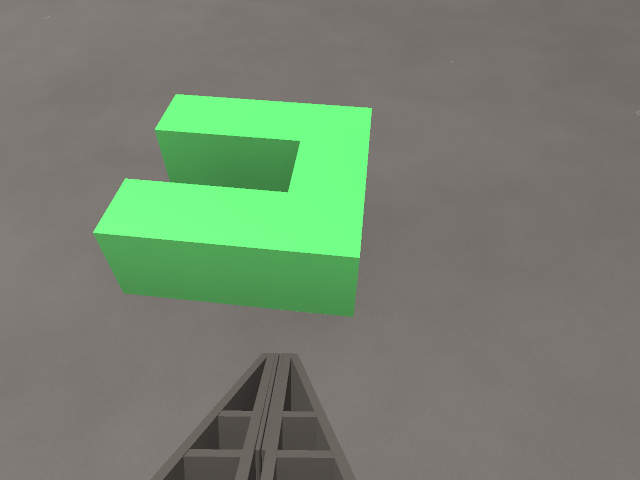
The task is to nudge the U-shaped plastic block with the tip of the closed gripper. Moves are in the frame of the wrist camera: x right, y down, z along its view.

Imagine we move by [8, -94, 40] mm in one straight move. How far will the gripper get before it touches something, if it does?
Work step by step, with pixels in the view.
Path of the gripper's tip: [279, 380] to [312, 70]
Height above the table: 13 mm to 46 mm
After 27 mm, a finger hits the U-shaped plastic block at [306, 255].
Answer: About 27 mm

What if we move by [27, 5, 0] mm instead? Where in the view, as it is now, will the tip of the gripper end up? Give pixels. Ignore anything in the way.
[383, 400]

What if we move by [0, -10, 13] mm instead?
[284, 332]
